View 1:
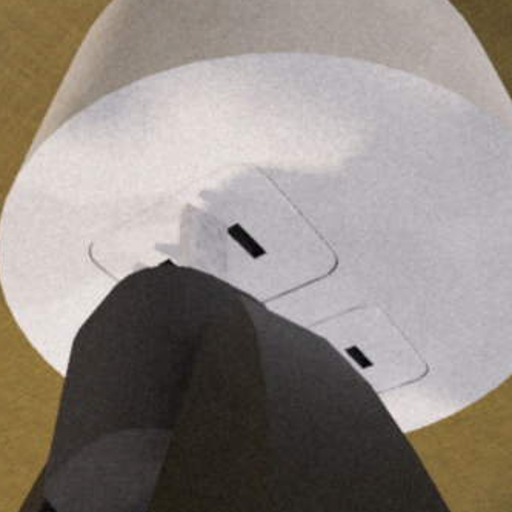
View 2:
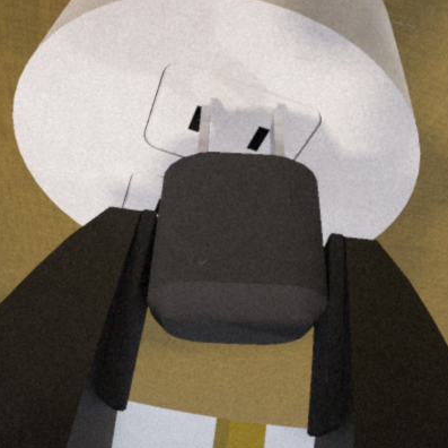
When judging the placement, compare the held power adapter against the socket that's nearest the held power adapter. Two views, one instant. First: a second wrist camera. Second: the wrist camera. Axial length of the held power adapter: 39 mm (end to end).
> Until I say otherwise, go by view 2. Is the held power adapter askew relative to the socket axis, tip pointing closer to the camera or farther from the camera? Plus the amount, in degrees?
Closer, 1°
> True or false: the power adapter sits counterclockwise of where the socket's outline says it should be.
True.
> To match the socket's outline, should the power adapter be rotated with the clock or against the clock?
with
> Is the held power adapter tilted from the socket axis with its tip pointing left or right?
Left
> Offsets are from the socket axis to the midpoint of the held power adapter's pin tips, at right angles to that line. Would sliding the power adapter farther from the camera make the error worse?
No
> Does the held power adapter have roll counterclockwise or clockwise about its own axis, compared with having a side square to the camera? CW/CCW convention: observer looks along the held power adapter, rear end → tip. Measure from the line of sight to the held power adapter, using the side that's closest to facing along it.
Clockwise
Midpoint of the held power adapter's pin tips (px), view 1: [178, 244]
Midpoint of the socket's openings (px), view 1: [211, 258]
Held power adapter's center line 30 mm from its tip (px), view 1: [163, 434]
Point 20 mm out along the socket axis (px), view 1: [197, 373]
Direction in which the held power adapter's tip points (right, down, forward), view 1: [0.08, -0.72, 0.69]
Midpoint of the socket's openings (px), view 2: [228, 129]
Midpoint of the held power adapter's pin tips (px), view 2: [241, 117]
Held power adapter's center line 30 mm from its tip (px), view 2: [237, 267]
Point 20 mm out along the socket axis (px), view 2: [214, 212]
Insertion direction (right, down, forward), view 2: [0.11, -0.75, 0.65]
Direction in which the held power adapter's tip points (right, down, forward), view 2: [0.03, -0.77, 0.63]
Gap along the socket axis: 3.3 mm
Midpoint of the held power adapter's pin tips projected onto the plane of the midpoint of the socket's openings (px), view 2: [242, 105]
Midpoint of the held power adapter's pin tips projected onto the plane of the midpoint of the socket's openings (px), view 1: [181, 228]
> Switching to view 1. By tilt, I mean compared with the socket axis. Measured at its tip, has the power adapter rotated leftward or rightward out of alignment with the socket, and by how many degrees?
Leftward, 3°
